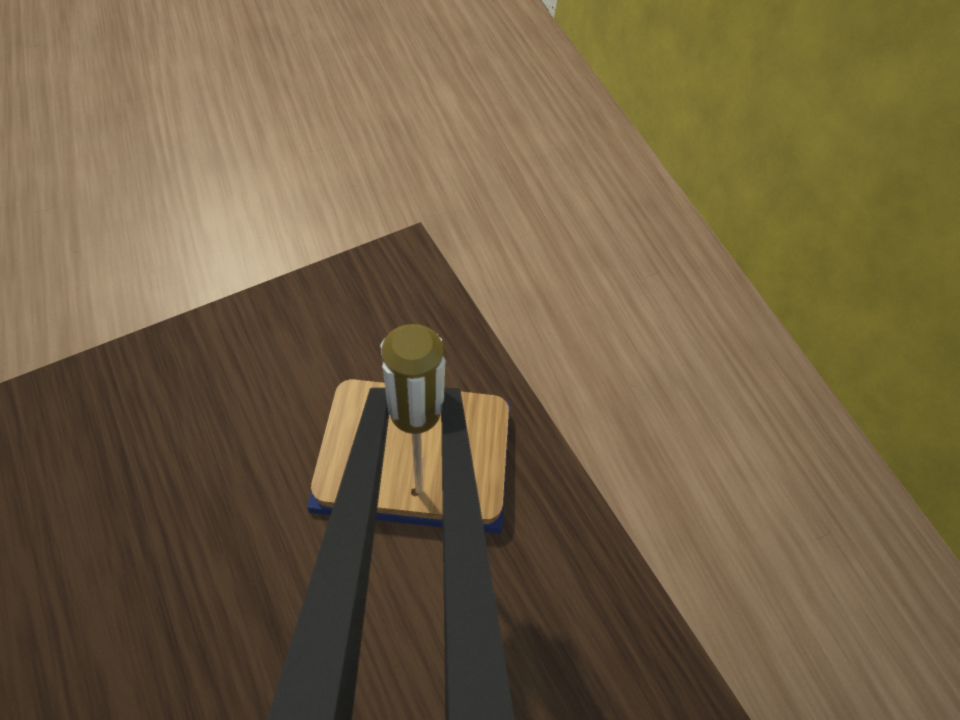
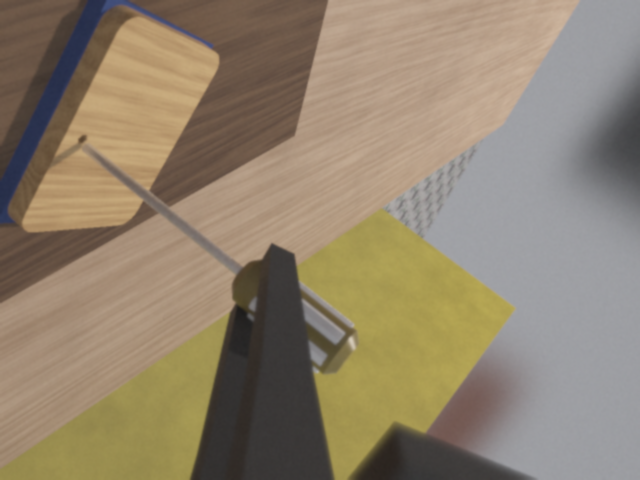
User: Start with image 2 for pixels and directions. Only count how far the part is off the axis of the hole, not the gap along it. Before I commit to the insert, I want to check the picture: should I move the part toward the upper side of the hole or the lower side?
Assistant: Move it toward the upper side in the picture.
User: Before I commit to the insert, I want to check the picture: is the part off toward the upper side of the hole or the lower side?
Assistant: It's off toward the lower side in the picture.
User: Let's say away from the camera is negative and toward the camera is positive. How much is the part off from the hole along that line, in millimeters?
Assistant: -1.2 mm
